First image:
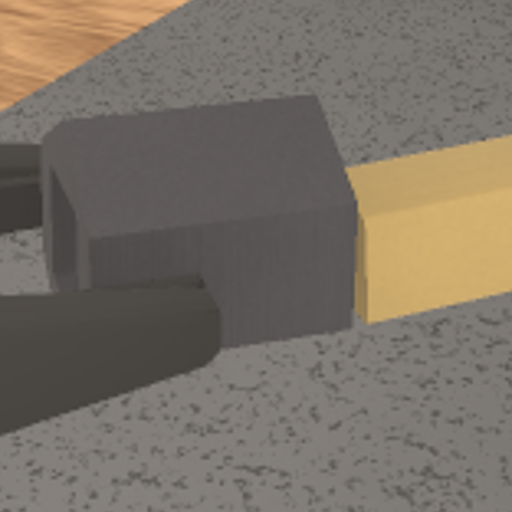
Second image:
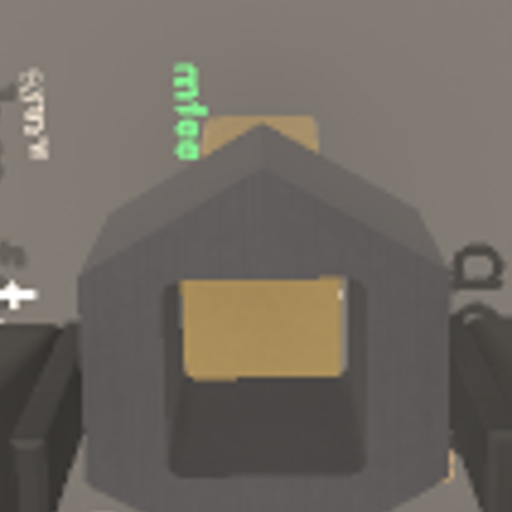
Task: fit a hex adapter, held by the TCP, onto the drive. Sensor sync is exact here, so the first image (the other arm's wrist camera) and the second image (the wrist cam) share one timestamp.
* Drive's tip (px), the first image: (343, 246)
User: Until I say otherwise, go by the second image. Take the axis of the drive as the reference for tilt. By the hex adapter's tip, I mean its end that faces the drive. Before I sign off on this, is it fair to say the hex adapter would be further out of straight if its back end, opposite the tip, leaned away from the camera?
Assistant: No
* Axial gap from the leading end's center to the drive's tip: 3 mm
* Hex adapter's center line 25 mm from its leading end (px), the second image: (265, 373)
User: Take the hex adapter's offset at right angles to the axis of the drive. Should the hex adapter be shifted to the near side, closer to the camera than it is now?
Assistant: No
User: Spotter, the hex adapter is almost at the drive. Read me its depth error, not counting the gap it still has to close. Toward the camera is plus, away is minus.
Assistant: +5 mm
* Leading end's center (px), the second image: (264, 296)
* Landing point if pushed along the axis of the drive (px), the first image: (343, 208)
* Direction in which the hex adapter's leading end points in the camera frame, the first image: [0.95, -0.08, 0.30]
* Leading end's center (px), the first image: (313, 215)
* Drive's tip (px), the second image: (262, 340)
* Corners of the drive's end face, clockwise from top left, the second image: (181, 266), (339, 263), (340, 412), (186, 415)
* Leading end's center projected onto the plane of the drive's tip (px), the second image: (264, 285)
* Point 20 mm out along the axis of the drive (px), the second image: (262, 424)
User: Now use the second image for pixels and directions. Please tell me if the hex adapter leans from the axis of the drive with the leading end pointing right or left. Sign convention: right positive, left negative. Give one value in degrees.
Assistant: 0.0
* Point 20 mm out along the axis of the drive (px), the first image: (164, 285)
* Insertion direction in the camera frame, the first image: [0.95, -0.15, 0.27]
